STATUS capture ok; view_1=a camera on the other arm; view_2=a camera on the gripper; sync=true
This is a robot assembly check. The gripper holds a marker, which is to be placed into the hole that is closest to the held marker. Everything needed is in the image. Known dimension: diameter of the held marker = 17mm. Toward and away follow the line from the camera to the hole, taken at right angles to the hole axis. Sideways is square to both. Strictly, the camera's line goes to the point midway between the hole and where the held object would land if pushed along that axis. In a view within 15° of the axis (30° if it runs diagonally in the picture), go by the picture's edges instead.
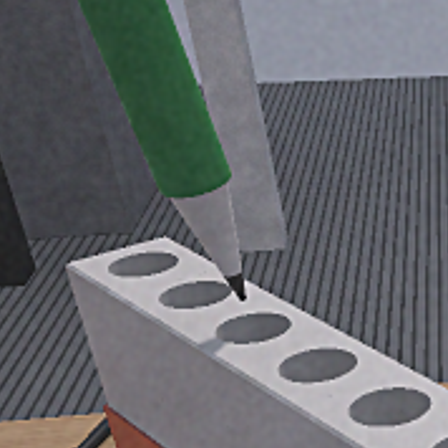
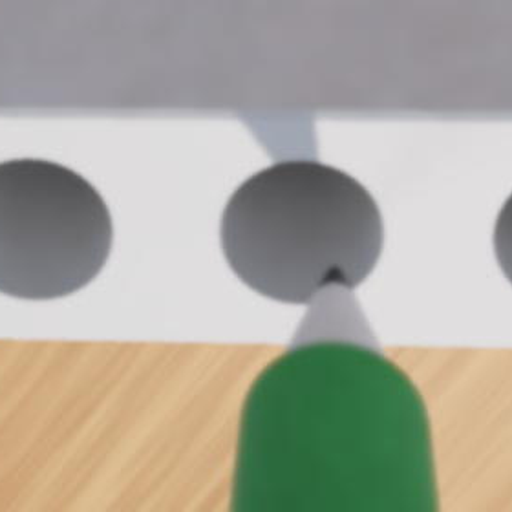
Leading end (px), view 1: (243, 299)
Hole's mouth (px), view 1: (253, 327)
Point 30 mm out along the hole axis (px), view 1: (228, 217)
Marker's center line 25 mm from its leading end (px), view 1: (208, 213)
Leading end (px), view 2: (335, 273)
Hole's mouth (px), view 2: (301, 234)
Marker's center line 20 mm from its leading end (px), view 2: (334, 359)
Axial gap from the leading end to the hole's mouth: 6.9 mm
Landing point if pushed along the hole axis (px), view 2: (332, 238)
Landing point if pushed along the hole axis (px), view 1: (248, 323)
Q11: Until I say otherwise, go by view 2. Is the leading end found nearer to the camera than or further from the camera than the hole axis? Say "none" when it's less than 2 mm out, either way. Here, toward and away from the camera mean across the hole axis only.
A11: none
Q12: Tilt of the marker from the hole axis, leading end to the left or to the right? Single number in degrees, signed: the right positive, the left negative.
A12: 2
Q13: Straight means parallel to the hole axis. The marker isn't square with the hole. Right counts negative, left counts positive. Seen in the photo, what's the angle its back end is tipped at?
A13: 2°
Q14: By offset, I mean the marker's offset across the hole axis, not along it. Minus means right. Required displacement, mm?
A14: 3.5 mm
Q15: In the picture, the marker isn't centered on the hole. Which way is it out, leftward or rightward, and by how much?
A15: Rightward, 3.5 mm
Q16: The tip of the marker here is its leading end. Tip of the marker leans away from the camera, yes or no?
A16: Yes
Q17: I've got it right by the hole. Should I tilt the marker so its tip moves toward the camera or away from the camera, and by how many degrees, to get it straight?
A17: Tip toward the camera, 10°
